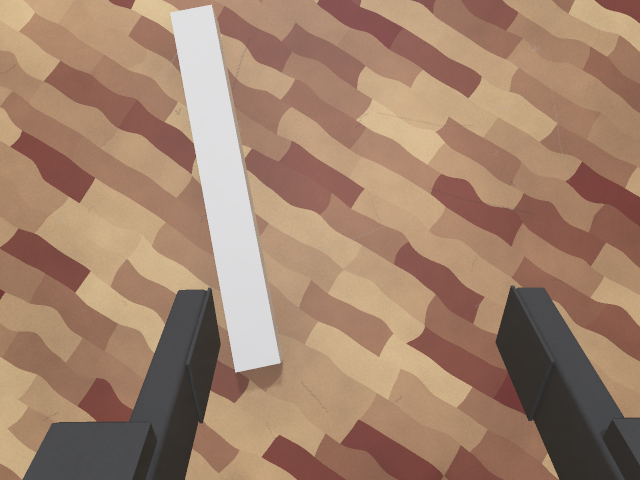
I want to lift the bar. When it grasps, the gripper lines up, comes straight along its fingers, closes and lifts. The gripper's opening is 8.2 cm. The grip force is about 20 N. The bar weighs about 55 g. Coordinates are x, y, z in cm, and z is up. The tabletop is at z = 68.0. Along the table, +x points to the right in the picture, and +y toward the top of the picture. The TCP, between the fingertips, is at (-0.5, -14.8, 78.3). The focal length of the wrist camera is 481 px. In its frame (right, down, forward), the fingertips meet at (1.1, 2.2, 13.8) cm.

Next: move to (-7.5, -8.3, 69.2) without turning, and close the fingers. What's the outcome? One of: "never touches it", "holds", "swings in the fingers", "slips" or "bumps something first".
holds

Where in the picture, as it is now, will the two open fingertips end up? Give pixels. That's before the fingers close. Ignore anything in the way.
(116, 174) and (283, 173)

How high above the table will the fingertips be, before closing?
1.2 cm

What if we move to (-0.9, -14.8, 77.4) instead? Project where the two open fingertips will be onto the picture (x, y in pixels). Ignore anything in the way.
(210, 315) and (478, 313)
